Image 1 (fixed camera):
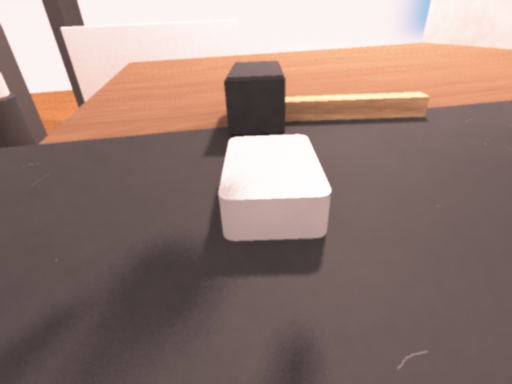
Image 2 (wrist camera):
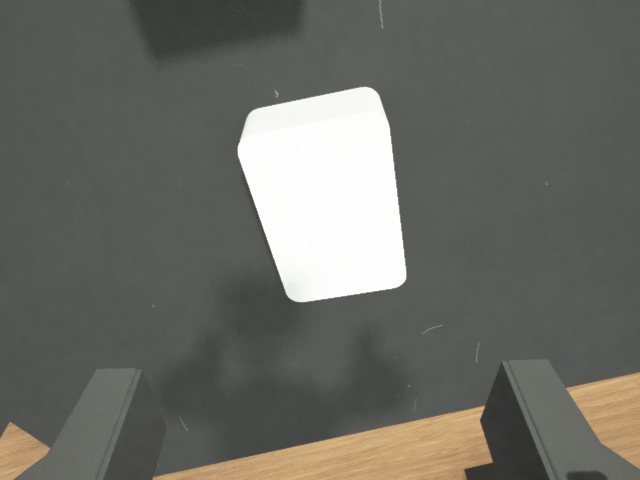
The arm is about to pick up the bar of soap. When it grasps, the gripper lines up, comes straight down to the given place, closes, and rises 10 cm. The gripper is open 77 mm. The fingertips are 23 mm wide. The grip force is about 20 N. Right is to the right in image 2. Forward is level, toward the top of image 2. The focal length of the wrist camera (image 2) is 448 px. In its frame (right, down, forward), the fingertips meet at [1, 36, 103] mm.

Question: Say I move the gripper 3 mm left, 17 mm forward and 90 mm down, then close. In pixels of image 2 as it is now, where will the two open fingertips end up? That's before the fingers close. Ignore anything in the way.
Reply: [205, 155] and [415, 150]

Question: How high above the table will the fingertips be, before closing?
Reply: 30 mm

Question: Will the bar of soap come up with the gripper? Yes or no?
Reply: No

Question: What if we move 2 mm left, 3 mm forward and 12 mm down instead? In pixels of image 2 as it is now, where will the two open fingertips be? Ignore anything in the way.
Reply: [159, 349] and [468, 342]

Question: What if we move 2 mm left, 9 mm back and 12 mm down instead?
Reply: [169, 379] and [460, 373]

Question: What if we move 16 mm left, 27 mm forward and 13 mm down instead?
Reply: [68, 275] and [423, 268]
